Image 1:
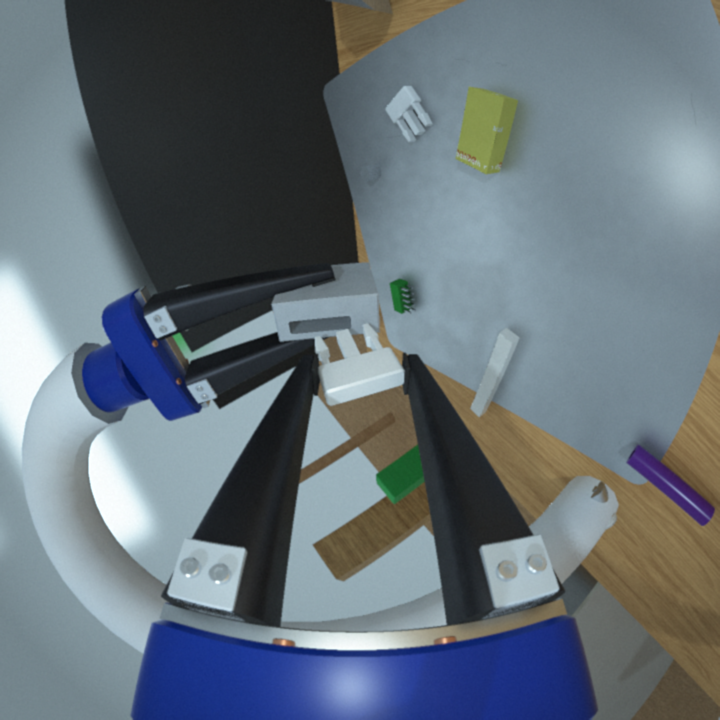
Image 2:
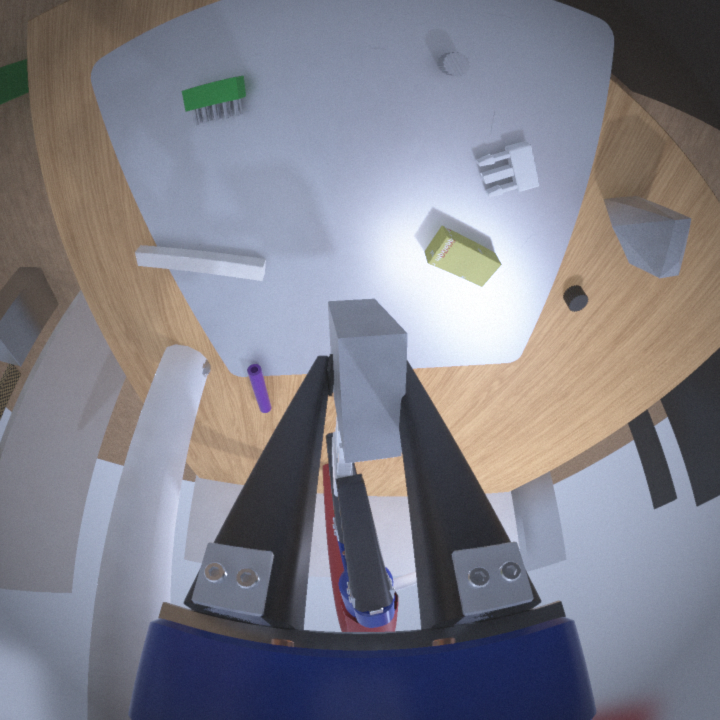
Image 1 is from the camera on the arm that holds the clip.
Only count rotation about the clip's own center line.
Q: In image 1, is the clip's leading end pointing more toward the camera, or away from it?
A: Away
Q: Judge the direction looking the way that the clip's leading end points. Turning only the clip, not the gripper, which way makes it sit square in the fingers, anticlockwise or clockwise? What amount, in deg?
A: Clockwise, 5.8°
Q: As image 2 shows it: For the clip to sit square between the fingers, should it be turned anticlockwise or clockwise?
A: Anticlockwise
